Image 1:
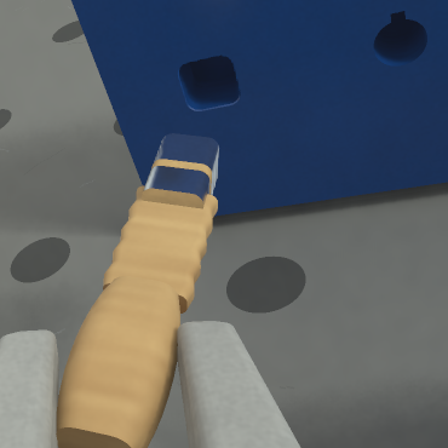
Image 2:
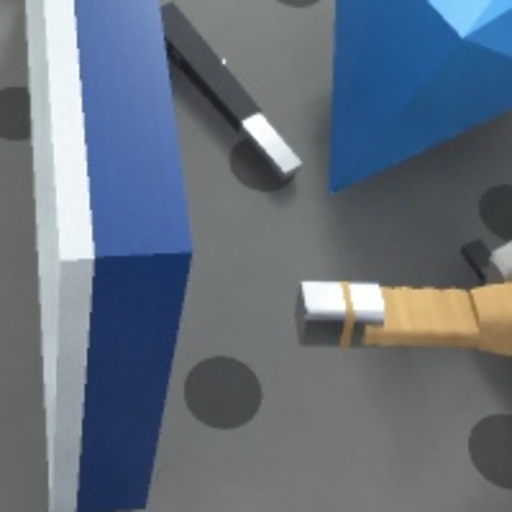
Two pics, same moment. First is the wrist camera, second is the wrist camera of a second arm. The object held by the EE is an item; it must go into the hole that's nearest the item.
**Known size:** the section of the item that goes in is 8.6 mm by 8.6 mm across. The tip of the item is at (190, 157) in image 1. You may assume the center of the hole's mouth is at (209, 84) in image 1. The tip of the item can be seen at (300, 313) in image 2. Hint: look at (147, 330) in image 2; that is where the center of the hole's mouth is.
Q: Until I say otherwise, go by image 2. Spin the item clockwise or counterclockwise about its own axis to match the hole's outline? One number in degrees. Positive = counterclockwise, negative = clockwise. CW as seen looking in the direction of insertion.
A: 17
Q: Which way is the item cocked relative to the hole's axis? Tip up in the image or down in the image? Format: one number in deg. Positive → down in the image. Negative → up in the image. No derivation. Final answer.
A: -5
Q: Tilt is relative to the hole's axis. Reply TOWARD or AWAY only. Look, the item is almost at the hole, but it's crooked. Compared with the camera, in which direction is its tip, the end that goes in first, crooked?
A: AWAY
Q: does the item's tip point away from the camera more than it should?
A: yes
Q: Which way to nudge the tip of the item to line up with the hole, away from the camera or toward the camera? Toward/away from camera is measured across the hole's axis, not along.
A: Away
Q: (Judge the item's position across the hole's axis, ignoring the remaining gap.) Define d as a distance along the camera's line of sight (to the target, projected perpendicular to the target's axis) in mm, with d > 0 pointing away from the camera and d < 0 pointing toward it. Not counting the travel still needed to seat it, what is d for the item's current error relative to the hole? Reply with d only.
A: -2
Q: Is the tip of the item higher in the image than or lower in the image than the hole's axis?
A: Higher
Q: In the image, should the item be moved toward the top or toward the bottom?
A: Bottom
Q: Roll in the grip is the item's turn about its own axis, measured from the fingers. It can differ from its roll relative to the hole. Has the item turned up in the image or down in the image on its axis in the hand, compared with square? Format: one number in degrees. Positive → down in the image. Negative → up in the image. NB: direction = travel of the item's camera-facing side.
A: 1
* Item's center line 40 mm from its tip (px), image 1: (121, 368)
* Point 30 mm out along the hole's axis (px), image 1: (191, 190)
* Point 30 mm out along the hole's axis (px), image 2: (325, 320)
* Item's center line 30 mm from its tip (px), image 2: (476, 318)
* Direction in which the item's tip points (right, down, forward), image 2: [-0.99, -0.04, -0.10]
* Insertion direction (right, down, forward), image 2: [-0.99, 0.03, -0.16]
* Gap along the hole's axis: 25 mm
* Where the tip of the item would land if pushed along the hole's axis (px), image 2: (148, 322)
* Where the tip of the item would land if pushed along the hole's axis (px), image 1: (206, 71)
